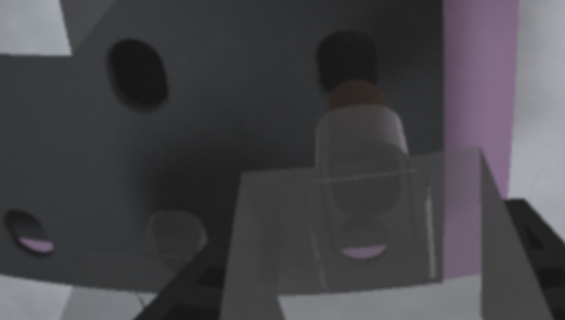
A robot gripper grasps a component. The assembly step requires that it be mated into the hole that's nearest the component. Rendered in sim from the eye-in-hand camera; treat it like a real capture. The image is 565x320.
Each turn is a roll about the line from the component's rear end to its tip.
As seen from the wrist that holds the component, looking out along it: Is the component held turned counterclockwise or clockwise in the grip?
Counterclockwise
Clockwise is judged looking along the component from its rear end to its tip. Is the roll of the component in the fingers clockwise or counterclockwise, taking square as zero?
Counterclockwise
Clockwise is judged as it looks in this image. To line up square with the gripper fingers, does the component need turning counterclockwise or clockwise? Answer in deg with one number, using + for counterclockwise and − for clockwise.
-4.9
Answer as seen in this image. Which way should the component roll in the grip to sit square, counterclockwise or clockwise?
Clockwise
